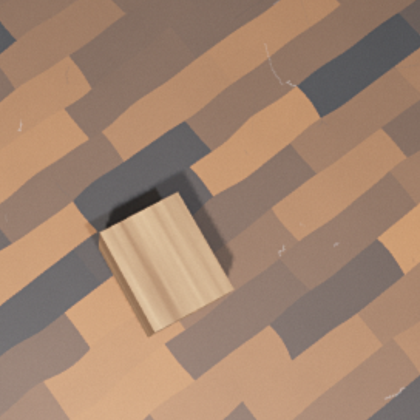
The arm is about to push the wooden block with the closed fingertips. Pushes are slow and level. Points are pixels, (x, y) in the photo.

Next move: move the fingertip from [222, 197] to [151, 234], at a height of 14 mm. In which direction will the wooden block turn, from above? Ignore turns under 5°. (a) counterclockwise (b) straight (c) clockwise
a

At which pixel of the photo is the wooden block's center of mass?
[162, 267]
